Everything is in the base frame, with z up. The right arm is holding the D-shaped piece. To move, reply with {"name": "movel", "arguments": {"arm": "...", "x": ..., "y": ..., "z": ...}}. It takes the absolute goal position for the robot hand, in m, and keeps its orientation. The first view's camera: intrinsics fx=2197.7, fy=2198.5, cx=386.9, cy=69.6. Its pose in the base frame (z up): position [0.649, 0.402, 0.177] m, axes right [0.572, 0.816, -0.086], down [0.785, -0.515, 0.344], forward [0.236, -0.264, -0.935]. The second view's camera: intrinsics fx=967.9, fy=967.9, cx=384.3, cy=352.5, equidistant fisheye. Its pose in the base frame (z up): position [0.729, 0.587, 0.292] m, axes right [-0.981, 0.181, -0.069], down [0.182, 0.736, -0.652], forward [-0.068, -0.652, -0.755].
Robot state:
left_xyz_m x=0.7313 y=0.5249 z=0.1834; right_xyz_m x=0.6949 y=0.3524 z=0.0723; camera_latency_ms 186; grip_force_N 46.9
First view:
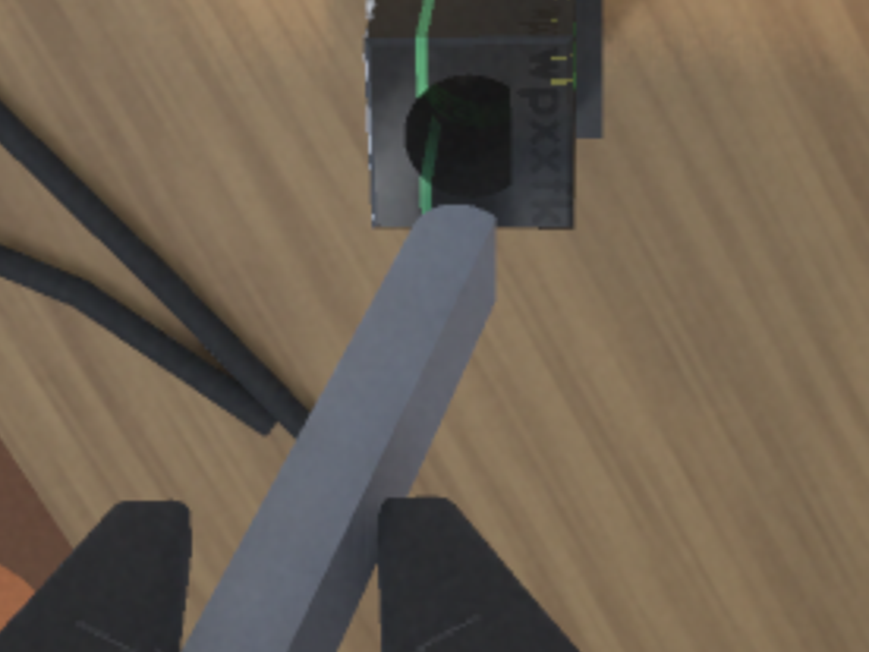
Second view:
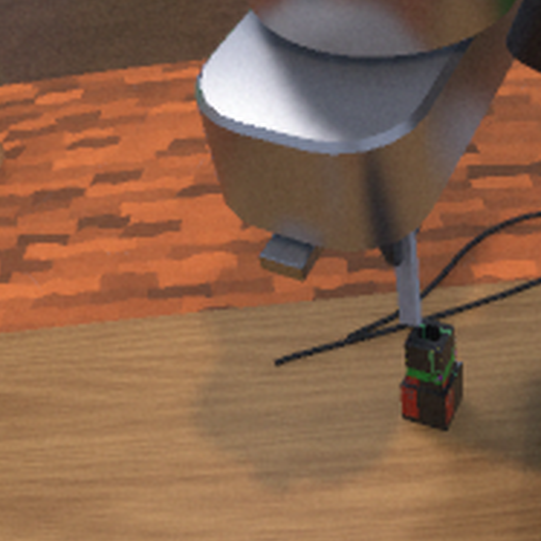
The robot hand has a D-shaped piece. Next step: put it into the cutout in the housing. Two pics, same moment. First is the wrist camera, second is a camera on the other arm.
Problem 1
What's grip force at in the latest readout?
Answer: 46.9 N
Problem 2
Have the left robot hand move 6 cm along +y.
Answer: {"name": "movel", "arguments": {"arm": "left", "x": 0.7313, "y": 0.5849, "z": 0.1834}}
